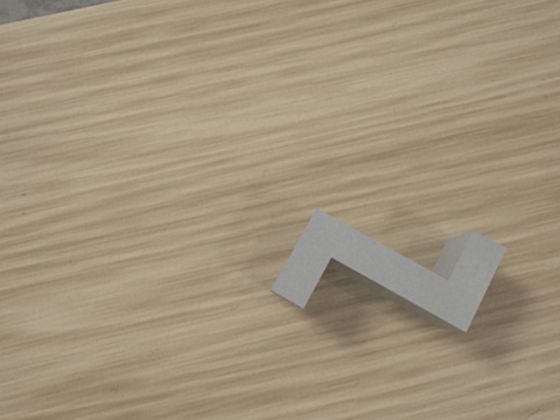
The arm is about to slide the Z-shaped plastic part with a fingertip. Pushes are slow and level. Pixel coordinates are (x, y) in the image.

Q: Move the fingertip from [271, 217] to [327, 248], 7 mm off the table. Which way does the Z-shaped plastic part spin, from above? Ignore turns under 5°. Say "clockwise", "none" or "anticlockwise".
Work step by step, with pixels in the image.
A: In the image, it goes mostly right.
The center of mass is at [381, 271]. Projected to the push's height, it's at [377, 272].
The push's line passes through the center of mass.
Pushing right, through the center of mass, slides it with almost no turn.
Answer: none
